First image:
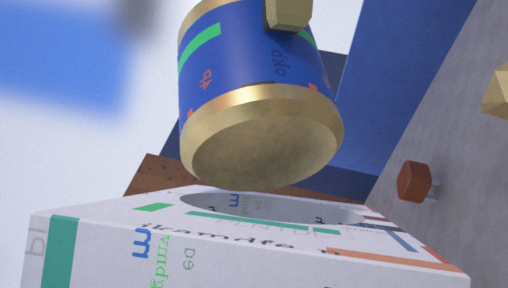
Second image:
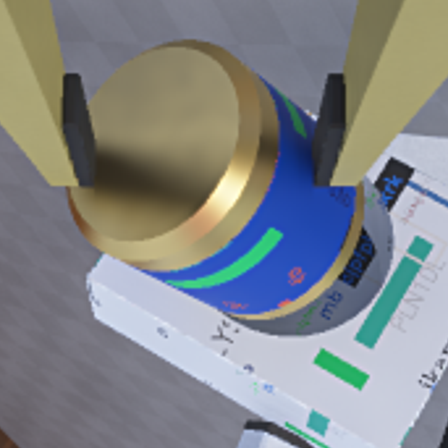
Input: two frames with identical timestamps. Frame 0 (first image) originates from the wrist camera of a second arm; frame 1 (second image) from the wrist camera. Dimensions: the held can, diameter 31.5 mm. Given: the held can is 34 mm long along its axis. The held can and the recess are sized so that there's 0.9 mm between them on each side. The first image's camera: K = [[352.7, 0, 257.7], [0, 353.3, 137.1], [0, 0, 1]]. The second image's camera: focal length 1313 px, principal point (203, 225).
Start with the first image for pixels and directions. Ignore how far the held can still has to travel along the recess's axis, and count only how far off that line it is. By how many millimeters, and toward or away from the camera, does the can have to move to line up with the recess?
1.6 mm toward the camera.

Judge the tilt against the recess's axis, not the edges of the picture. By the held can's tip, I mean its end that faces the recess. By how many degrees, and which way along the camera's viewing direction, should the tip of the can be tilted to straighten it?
29.7° away from the camera

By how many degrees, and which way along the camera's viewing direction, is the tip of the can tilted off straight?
29.7° toward the camera

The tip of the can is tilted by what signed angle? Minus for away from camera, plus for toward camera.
+29.7°

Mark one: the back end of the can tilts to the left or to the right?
left

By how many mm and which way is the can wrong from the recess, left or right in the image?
2.0 mm left
